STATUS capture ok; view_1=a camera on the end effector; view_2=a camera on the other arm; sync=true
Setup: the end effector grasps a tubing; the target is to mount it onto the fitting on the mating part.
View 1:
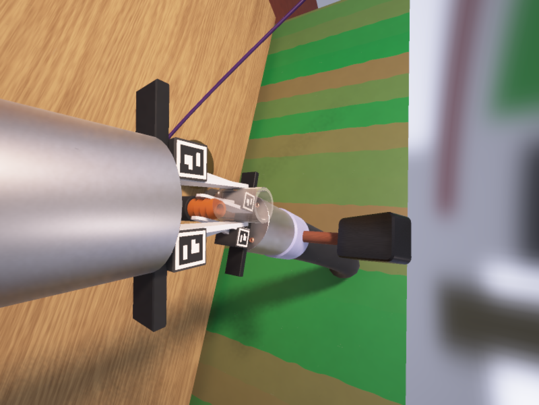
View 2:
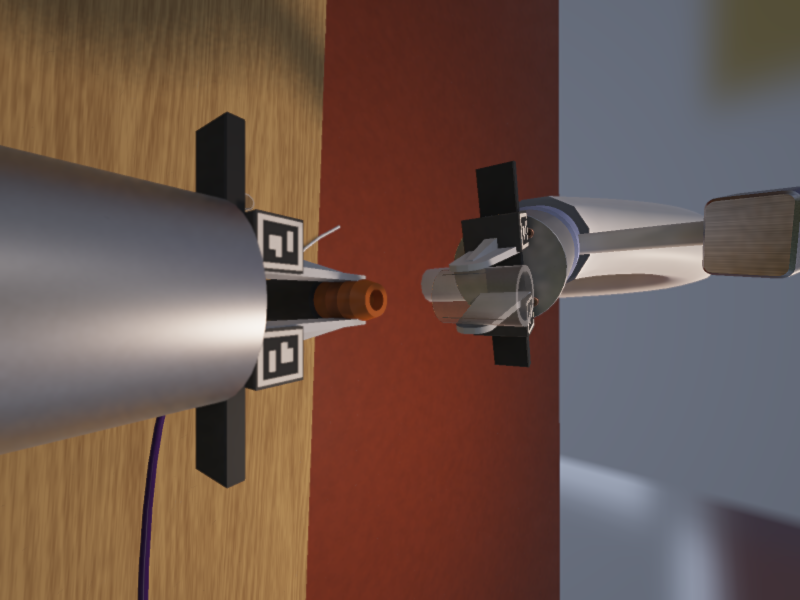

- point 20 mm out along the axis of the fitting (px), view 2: (420, 299)
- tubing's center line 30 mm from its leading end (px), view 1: (263, 205)
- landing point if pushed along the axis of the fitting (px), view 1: (202, 204)
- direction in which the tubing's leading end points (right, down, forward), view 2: [-0.81, 0.00, 0.59]
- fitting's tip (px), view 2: (376, 299)
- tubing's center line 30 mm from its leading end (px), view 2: (523, 295)
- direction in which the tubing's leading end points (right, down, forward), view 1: [-0.86, 0.00, 0.51]
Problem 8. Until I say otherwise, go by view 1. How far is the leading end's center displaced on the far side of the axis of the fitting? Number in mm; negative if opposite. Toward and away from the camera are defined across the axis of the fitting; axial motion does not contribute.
-18
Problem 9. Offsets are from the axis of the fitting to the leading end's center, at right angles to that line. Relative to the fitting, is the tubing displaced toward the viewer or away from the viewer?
Toward the viewer
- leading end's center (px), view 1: (223, 205)
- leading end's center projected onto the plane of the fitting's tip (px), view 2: (404, 296)
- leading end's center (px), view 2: (444, 296)
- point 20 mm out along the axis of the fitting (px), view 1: (241, 209)
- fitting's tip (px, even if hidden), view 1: (220, 209)
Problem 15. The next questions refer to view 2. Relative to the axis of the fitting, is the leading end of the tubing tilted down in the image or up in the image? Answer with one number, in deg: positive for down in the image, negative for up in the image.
0
